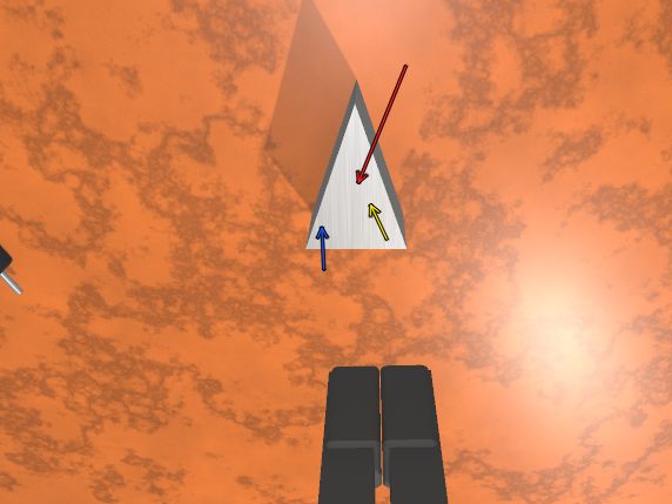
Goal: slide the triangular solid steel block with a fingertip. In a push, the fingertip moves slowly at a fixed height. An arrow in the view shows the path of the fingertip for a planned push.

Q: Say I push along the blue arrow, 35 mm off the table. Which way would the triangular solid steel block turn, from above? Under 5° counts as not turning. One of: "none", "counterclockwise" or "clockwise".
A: clockwise

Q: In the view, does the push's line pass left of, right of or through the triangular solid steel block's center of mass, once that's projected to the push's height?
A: Left of it

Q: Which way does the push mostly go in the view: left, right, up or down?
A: up
